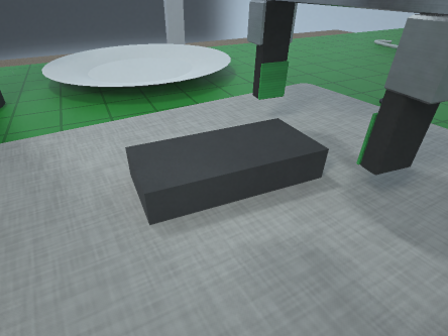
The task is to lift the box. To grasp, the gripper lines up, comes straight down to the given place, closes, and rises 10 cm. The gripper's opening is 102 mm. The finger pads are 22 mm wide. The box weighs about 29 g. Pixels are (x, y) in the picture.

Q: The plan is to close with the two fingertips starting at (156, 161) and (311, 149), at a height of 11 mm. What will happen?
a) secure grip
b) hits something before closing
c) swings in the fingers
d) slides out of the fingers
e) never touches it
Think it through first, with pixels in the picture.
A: Way in: a finger hits the box at (153, 153).
Answer: b
